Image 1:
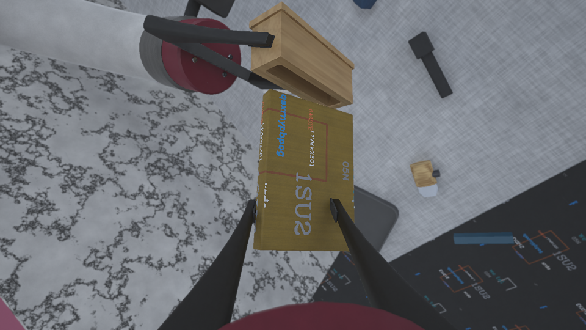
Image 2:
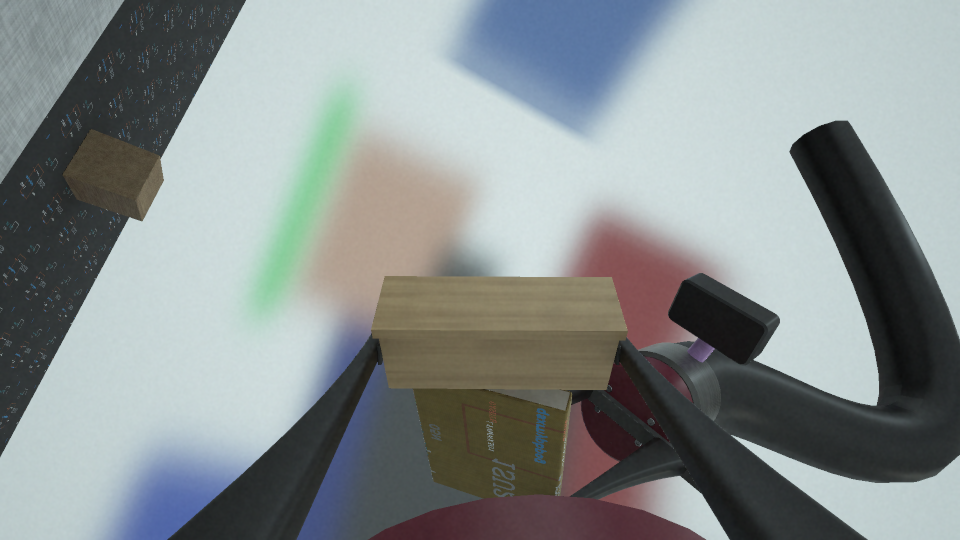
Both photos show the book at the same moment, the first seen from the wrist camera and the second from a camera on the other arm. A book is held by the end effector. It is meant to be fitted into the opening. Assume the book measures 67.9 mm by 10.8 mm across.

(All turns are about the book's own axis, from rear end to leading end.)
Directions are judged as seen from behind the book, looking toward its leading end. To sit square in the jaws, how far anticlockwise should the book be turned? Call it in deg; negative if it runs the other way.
29

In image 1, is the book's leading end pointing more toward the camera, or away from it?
Away
